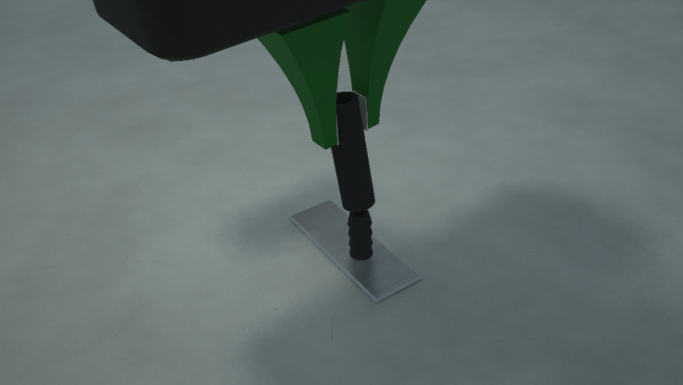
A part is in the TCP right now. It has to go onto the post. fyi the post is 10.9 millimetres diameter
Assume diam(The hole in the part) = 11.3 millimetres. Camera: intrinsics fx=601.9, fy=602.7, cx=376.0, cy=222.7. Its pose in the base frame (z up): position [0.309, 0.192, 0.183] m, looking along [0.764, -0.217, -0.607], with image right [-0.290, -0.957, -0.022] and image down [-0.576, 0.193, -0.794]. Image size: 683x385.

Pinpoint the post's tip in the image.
[359, 213]
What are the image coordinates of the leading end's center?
[358, 203]
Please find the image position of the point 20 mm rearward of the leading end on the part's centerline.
[351, 162]
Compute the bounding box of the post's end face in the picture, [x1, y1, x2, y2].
[349, 207, 368, 218]
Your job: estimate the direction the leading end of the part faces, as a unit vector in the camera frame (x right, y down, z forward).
[0.14, 0.83, 0.55]
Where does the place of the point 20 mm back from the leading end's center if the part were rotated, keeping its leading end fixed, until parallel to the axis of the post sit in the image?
[357, 164]
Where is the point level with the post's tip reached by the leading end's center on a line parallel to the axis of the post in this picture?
[359, 213]
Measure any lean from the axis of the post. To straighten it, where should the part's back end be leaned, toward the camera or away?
It should be leaned toward the camera.
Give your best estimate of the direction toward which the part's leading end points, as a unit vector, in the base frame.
[-0.10, -0.09, -0.99]
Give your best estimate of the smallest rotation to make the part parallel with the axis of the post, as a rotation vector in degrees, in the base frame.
[5, -6, 0]
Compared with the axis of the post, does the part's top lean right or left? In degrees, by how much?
6° left
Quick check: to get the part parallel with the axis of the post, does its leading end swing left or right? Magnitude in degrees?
6° left
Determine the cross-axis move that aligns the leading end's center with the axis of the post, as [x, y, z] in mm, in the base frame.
[0.1, 0.0, 0.0]
